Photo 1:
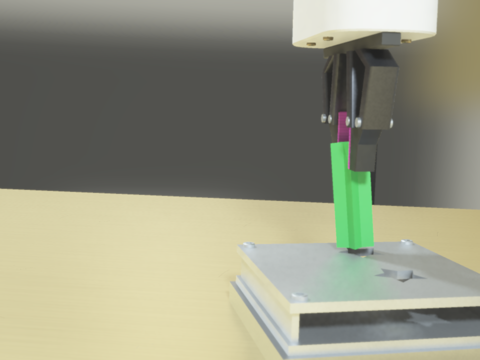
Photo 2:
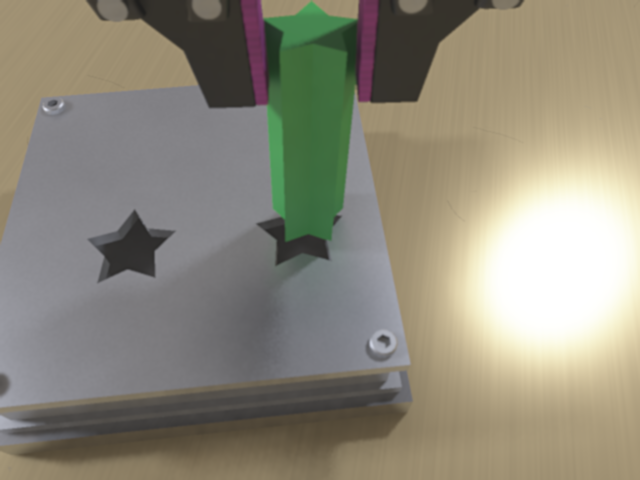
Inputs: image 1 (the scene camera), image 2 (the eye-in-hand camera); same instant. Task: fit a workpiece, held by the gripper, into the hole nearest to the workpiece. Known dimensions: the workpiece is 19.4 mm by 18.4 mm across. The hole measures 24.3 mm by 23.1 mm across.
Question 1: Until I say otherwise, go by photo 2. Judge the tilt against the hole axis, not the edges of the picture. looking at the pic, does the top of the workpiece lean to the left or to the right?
right

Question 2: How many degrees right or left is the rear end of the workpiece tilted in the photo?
3° right.

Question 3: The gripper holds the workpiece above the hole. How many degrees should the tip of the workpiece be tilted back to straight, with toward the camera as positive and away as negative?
-5°

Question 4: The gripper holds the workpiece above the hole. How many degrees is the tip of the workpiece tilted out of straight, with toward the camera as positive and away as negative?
+5°

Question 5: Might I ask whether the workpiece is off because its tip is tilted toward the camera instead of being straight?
Yes

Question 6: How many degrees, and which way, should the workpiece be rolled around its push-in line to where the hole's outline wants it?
4° counterclockwise.

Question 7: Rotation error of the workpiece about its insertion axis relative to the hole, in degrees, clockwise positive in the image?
+4

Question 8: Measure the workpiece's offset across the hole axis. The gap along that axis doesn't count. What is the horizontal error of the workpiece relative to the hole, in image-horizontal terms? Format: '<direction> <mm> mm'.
right 2 mm

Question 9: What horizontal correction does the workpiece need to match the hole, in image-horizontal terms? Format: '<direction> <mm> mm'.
left 2 mm

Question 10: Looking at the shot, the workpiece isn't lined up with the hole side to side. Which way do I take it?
Left

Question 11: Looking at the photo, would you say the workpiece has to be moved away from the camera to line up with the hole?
No

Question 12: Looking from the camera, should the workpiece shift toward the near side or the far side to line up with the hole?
Near side

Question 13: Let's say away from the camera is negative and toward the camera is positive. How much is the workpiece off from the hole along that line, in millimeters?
-2 mm
